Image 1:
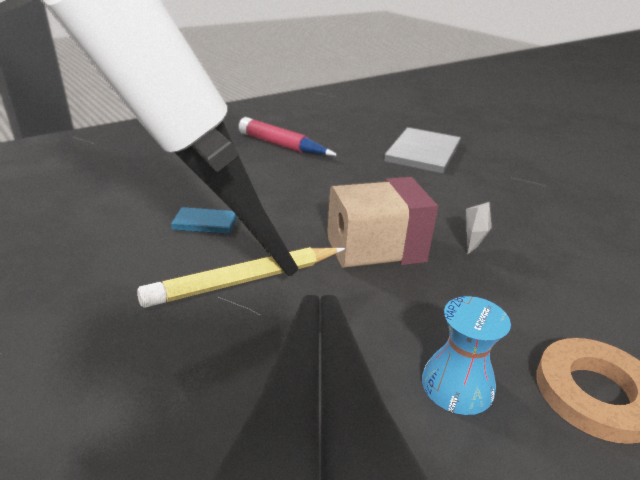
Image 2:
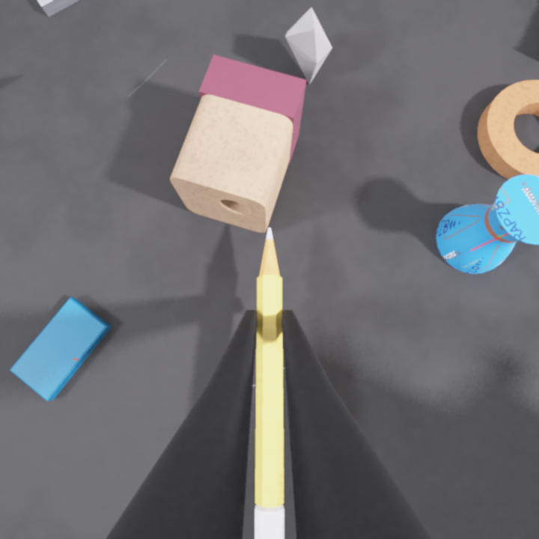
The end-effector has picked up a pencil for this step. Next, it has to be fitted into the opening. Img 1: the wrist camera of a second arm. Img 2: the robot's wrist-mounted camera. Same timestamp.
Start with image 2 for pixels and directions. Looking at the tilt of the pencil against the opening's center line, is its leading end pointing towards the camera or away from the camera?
Away
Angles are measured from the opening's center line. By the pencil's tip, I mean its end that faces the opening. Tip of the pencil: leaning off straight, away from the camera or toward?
Away
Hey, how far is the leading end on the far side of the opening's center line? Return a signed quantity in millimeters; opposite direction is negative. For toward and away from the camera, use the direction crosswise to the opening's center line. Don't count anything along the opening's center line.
4.5
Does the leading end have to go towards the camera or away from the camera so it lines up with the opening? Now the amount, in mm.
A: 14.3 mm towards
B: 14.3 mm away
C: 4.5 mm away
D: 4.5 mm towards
D
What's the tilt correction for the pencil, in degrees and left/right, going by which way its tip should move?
16.4° right
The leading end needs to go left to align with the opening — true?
Yes
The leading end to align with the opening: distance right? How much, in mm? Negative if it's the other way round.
-15.0
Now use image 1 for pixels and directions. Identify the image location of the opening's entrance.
(340, 223)
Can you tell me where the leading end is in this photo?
(343, 248)
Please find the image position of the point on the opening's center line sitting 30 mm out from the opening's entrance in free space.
(287, 229)
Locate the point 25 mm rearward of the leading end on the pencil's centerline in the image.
(303, 258)
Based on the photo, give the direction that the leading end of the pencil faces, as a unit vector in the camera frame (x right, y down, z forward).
[0.84, -0.19, 0.50]
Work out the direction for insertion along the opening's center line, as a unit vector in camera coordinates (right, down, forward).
[0.97, -0.10, 0.23]
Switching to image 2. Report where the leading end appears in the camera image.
(269, 228)
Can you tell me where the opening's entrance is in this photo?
(235, 207)
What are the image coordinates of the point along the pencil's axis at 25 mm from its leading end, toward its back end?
(269, 290)
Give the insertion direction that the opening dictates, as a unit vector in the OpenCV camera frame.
[0.30, -0.94, 0.19]
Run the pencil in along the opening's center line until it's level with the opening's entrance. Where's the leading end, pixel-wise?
(270, 223)
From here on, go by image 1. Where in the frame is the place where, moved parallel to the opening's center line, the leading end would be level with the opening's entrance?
(347, 248)
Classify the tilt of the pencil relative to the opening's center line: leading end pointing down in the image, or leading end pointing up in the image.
Up
